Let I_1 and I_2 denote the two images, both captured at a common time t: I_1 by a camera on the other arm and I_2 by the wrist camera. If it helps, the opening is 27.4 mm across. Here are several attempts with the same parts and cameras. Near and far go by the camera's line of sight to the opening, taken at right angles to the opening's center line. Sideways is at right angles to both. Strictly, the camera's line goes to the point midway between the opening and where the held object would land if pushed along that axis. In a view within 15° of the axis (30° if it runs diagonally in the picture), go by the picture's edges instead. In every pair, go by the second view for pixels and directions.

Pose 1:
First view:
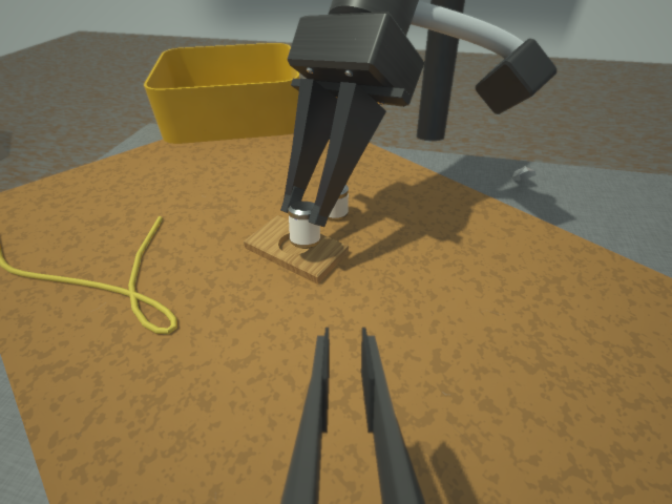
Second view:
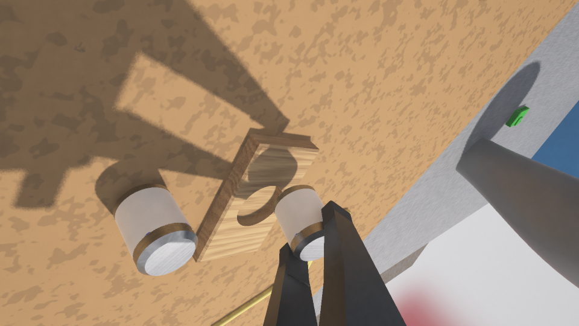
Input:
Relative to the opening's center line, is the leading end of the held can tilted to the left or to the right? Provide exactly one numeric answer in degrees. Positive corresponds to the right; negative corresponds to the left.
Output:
12
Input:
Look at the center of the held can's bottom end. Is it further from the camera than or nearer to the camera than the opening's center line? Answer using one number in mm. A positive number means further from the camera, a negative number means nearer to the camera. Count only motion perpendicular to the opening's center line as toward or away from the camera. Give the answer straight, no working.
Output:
-3.9
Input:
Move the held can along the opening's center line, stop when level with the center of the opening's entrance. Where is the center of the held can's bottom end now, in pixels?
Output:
x=280, y=184
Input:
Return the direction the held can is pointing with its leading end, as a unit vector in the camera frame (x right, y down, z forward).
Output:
[-0.38, -0.67, 0.63]

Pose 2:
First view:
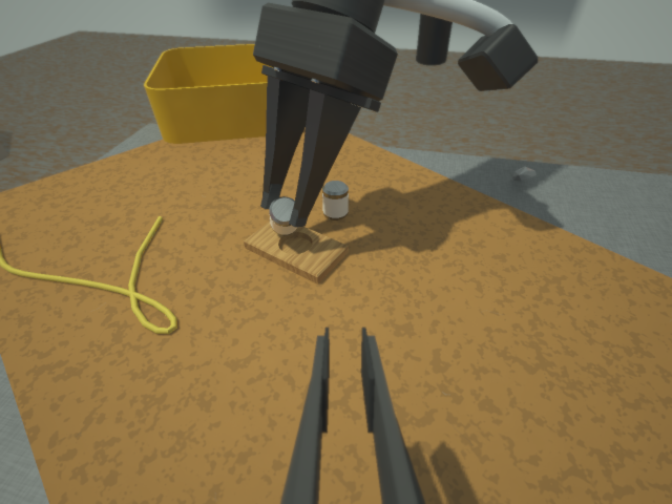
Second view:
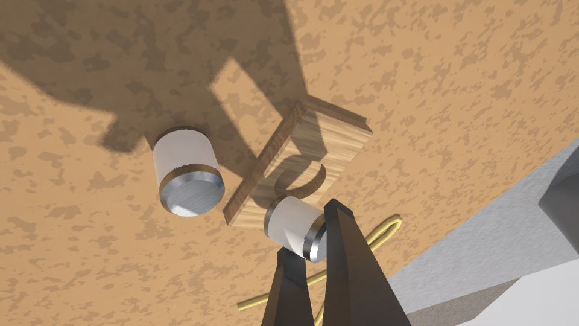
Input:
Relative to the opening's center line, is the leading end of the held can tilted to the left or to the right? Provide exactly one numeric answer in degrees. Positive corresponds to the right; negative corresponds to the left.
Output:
-33
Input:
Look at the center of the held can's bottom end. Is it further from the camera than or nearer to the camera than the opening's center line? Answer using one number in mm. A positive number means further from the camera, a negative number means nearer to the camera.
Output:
4.7
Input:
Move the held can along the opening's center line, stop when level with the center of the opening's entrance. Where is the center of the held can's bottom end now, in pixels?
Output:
x=271, y=202
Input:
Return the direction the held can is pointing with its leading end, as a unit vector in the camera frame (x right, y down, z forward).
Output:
[-0.79, -0.33, 0.52]

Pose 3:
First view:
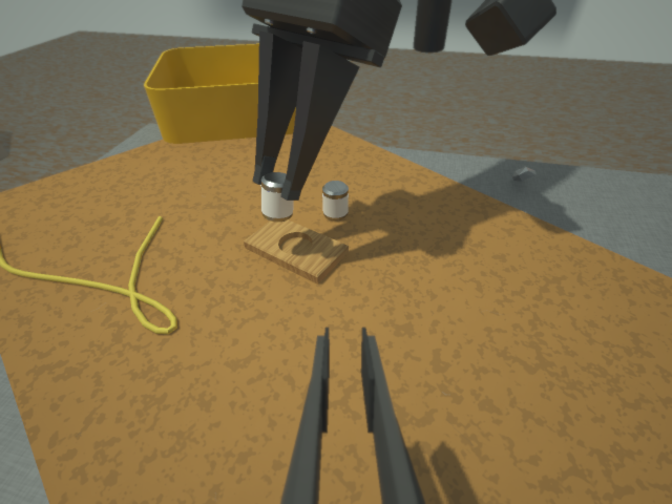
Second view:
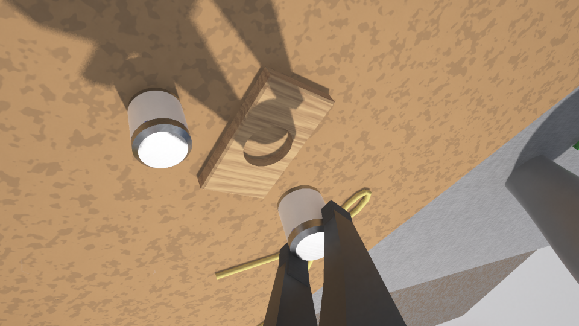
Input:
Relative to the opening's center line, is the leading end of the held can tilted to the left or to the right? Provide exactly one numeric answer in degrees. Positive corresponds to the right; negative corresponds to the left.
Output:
5
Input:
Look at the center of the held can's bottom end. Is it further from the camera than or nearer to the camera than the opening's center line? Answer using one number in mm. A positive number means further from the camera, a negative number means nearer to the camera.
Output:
11.4
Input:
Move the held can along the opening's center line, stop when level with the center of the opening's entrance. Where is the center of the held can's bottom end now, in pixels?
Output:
x=277, y=158
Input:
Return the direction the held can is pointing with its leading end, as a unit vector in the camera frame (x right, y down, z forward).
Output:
[-0.24, -0.61, 0.76]

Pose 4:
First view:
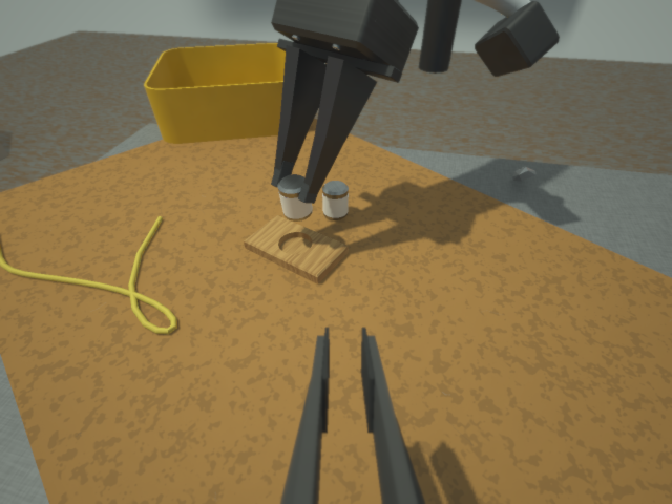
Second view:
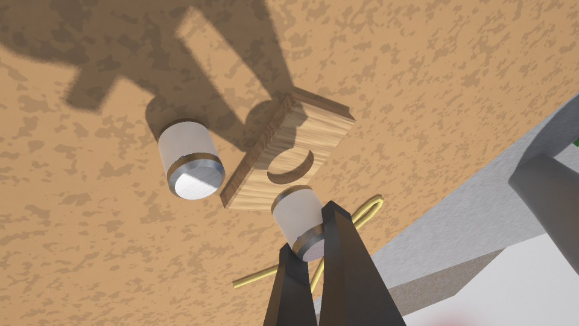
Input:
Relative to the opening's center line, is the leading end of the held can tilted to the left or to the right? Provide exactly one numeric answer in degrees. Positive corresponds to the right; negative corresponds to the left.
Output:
-3
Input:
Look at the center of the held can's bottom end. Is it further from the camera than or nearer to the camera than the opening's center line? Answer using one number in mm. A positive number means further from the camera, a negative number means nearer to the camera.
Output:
-6.5
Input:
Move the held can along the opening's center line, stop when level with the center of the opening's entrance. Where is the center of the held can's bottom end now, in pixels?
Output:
x=273, y=167
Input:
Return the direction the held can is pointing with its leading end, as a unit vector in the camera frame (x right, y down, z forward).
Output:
[-0.46, -0.70, 0.55]
